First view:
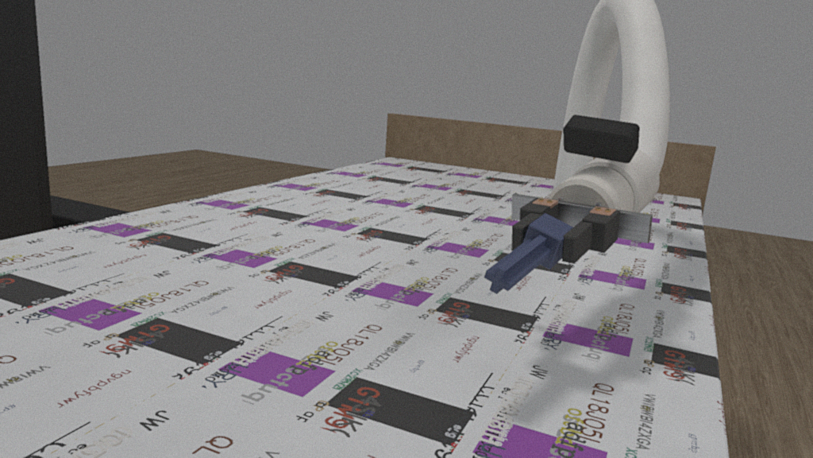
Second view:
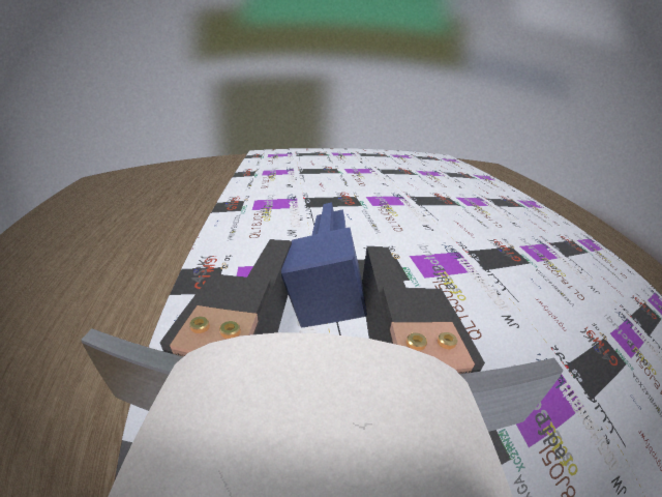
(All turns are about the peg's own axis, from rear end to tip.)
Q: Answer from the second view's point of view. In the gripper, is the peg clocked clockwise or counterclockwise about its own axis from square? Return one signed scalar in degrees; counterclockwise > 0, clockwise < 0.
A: 17.1

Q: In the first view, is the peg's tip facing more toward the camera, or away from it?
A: Toward

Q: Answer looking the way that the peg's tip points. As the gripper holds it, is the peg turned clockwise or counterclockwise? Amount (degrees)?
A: Counterclockwise, 17.1 degrees

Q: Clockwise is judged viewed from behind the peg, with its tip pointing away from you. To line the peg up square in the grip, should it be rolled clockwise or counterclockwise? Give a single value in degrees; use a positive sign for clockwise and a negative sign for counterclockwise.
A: 17.1

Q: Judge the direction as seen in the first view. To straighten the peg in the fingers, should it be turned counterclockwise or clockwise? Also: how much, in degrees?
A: Counterclockwise, 17.1 degrees
